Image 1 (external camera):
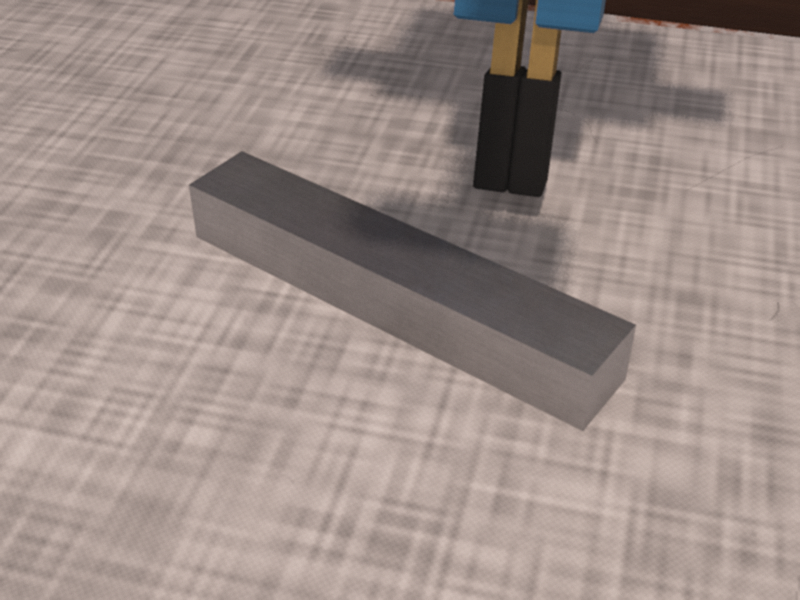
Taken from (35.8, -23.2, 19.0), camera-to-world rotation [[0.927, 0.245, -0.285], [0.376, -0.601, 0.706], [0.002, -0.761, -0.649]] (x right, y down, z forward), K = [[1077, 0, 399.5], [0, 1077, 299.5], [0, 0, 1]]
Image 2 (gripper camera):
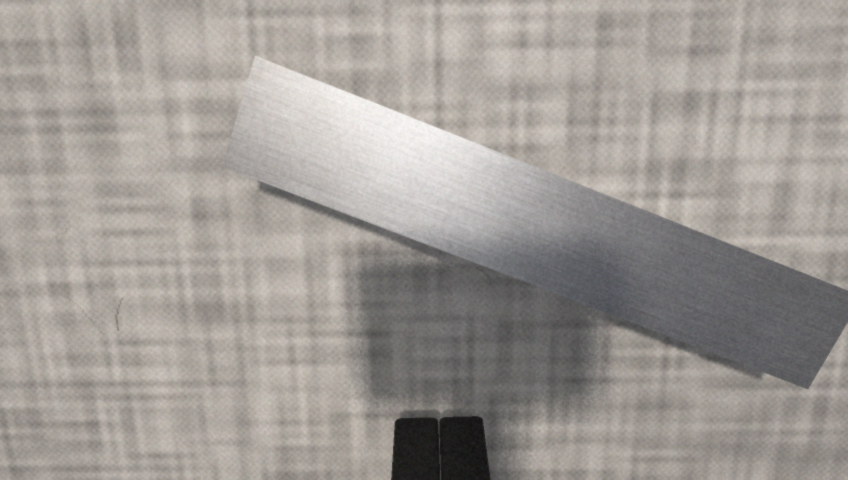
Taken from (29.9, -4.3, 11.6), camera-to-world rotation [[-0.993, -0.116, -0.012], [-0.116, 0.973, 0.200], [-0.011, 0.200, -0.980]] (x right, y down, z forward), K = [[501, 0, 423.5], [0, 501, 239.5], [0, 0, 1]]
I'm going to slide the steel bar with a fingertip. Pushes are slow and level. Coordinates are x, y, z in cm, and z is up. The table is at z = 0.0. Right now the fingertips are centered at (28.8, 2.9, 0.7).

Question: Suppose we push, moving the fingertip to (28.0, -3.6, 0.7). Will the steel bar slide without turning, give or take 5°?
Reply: No
